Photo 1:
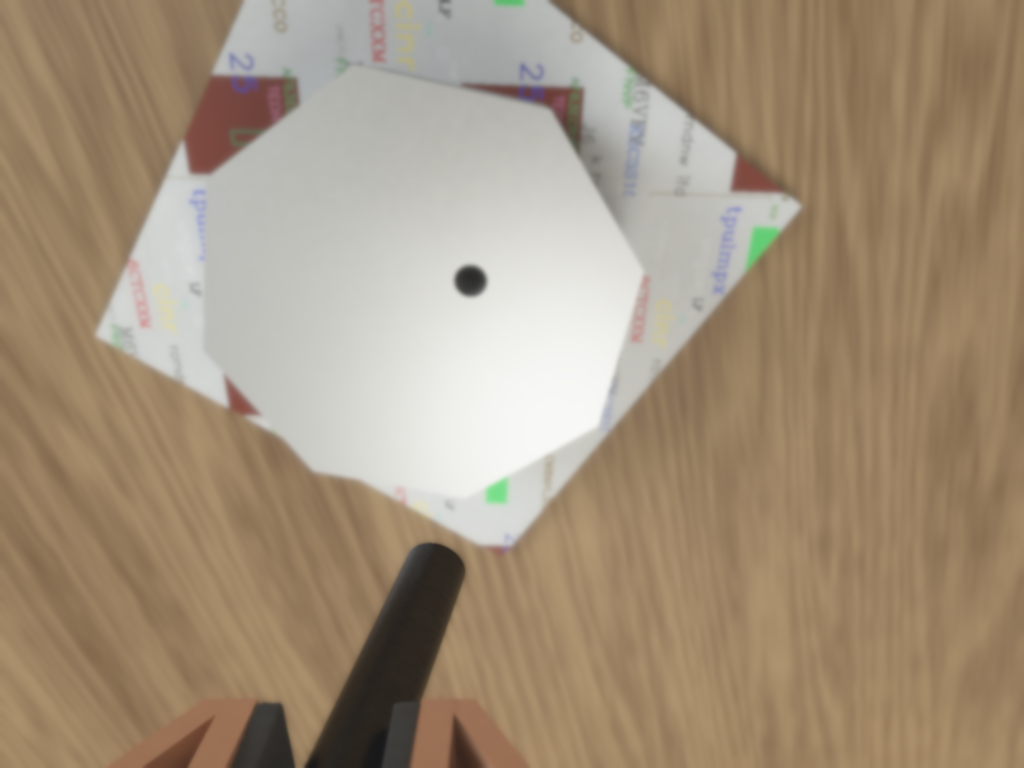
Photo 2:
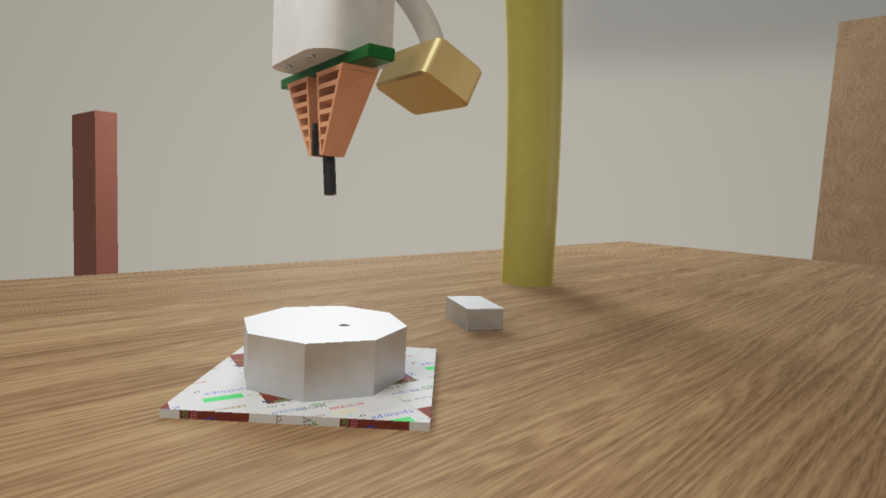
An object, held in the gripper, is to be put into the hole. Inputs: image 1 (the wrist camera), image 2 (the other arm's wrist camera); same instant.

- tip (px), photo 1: [435, 567]
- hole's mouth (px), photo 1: [470, 281]
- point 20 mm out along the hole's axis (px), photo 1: [464, 312]
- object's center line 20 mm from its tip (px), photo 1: [366, 734]
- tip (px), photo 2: [330, 194]
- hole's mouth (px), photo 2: [344, 325]
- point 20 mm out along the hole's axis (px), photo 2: [345, 290]
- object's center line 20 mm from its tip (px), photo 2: [328, 158]
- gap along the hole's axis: 73.5 mm
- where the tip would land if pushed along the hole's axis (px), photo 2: [326, 327]
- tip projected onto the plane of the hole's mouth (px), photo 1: [472, 331]
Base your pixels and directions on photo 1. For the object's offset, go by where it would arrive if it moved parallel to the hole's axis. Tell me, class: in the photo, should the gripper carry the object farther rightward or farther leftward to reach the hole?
It should carry it farther leftward.
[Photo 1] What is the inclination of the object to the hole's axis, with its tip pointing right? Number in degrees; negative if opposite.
+10
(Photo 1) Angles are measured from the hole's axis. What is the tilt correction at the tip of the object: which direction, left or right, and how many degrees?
Left, 10°
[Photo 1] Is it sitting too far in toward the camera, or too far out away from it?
Too far out away from it
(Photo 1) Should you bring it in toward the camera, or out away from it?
In toward the camera
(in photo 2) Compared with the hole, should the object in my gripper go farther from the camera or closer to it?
It should go farther from the camera.
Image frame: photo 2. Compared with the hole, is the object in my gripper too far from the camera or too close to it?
It's too close to the camera.
